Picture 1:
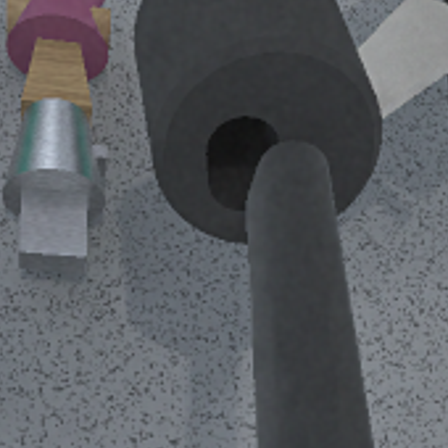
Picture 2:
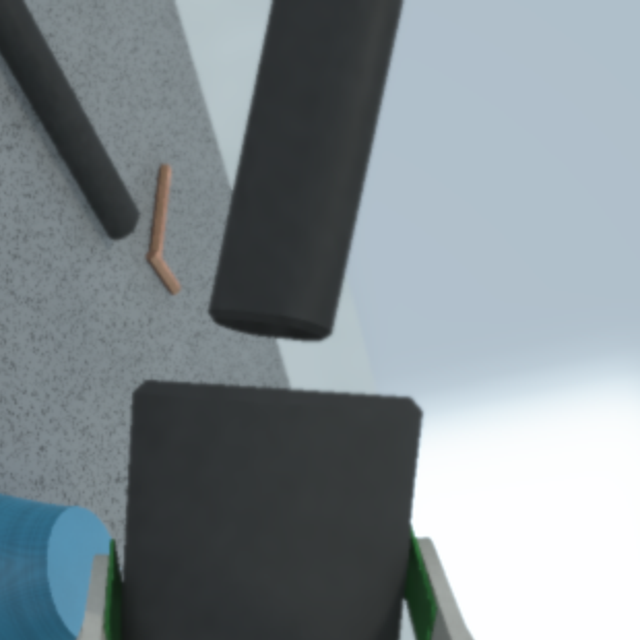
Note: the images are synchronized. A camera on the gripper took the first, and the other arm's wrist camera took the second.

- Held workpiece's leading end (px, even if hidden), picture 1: (286, 187)
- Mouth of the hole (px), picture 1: (244, 165)
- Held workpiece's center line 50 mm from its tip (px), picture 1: (301, 330)
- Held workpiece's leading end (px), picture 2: (267, 330)
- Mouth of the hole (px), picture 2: (269, 387)
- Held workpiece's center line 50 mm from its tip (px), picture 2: (333, 18)
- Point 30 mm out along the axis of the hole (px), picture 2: (283, 206)
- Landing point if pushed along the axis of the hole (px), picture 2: (263, 387)
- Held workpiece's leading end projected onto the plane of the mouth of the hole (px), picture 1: (279, 161)
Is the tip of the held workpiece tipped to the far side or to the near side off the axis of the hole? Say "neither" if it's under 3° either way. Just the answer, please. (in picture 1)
Far side
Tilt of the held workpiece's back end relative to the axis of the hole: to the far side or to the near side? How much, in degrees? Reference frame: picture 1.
Near side, 8.2°
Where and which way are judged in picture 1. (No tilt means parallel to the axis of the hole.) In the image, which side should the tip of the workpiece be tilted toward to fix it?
Left
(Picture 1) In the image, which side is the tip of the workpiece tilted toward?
Right
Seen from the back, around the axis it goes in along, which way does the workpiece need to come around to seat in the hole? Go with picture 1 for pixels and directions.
Counterclockwise
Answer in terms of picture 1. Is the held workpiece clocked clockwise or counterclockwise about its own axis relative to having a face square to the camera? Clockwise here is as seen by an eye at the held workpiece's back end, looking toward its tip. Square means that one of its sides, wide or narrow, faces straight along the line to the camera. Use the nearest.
Clockwise
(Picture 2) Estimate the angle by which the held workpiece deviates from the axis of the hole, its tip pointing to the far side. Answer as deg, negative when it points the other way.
-5.9
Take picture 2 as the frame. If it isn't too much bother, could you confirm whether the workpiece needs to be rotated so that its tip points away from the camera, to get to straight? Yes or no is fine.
Yes
